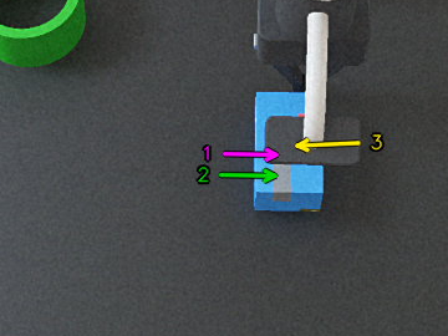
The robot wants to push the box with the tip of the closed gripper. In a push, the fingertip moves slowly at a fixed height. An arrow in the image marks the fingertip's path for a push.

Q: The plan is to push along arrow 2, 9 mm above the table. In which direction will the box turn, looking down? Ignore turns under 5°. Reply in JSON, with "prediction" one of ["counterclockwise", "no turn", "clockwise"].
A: {"prediction": "counterclockwise"}
